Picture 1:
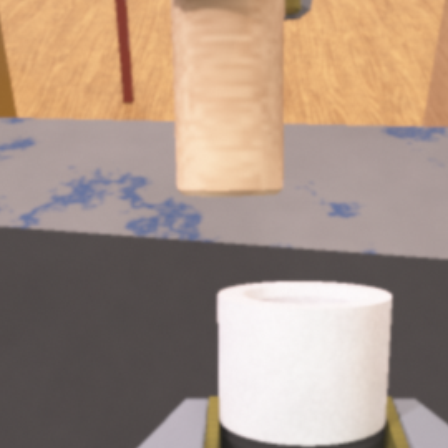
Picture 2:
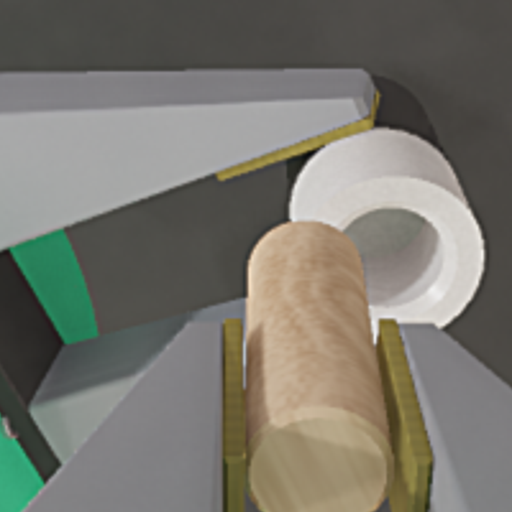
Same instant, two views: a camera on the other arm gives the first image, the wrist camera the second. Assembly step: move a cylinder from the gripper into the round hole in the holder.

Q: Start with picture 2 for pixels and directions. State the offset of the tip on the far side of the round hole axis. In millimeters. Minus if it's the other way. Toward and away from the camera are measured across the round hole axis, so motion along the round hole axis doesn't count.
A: -8
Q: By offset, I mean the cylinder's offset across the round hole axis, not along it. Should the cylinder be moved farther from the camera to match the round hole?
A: Yes
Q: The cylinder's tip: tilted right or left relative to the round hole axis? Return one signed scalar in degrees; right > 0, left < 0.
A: +1
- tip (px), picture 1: [230, 194]
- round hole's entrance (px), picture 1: [304, 293]
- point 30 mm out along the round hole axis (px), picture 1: [308, 73]
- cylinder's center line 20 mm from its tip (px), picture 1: [227, 25]
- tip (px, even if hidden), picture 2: [305, 269]
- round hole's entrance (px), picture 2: [389, 263]
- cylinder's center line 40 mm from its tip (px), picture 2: [317, 461]
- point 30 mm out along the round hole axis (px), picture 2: [419, 379]
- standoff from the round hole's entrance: 14 mm
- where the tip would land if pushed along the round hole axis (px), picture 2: [299, 222]
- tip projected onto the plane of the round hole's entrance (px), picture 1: [231, 303]
